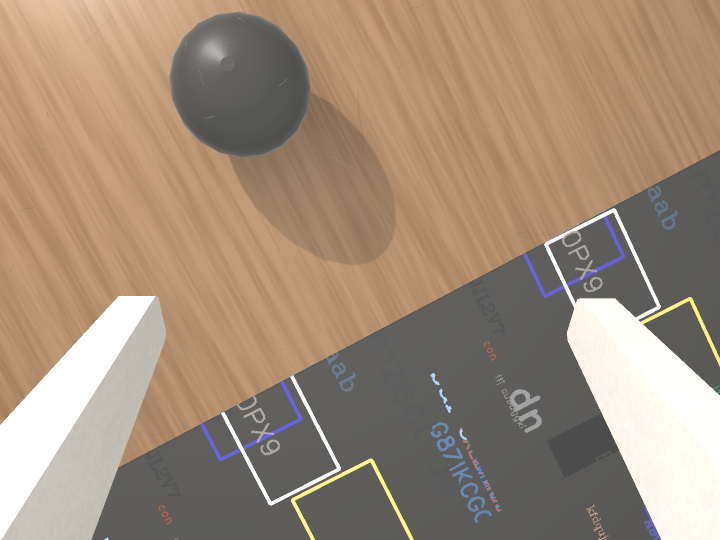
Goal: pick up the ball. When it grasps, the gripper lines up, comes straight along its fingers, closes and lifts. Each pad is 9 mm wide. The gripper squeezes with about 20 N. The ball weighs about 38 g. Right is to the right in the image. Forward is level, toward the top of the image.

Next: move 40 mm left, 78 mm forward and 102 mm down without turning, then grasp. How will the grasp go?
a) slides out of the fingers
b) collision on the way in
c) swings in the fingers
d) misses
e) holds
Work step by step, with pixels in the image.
Open fingertips: (141, 61) and (340, 66)
Their height above the table: 27 mm
Way in: clear.
The fingers overlap it by 26 mm from their tips.
Width at the pads: 48 mm
Once gripped, the pads press on it about 15° from head-on.
Weight: about 38 g
Center of mass: (242, 87)
The pads can hold that.
Answer: e
